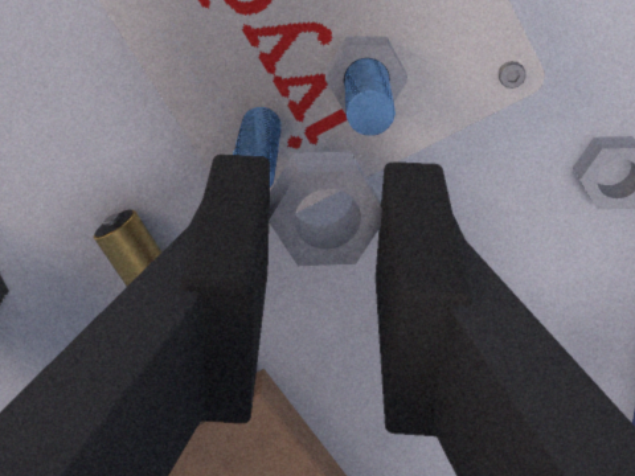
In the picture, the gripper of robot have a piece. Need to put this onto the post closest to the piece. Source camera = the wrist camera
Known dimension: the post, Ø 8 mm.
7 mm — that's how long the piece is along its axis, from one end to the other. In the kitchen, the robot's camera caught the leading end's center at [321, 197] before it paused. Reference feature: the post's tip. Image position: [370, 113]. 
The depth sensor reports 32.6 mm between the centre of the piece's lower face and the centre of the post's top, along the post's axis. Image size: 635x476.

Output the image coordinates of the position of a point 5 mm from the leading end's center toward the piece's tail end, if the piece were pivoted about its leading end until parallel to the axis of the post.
[320, 213]
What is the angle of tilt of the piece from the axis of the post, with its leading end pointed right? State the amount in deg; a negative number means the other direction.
-7
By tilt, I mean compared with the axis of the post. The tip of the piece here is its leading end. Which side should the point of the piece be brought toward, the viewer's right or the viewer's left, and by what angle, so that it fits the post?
The viewer's right, 7°
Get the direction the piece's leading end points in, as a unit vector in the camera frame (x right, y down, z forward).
[-0.04, -0.38, 0.92]
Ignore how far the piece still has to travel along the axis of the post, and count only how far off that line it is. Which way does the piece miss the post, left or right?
left
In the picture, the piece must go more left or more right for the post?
More right
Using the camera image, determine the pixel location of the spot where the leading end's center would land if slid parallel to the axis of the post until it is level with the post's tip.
[323, 117]
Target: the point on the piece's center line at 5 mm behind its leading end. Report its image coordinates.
[325, 213]
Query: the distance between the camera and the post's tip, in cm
15.6 cm
